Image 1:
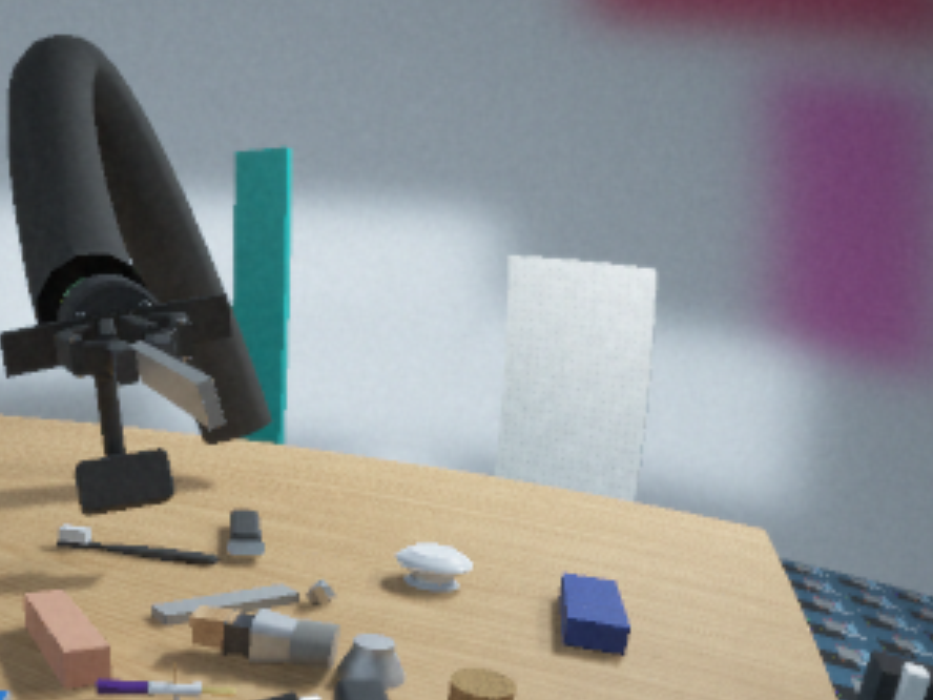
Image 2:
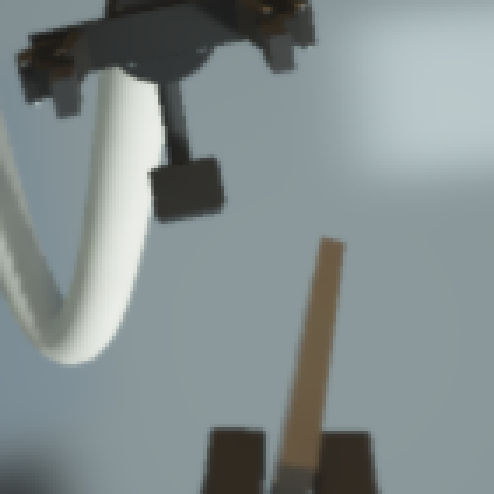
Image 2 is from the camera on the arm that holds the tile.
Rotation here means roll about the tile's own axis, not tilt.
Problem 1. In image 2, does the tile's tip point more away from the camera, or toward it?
Away
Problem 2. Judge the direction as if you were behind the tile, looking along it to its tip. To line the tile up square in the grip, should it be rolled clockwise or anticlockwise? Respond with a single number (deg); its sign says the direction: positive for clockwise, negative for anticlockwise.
-10
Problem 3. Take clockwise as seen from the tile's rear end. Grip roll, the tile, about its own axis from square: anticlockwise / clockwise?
Clockwise
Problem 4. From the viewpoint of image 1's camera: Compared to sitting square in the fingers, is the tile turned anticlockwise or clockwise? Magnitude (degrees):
Anticlockwise, 10°
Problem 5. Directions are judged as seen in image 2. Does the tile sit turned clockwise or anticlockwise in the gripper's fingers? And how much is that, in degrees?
Clockwise, 10°
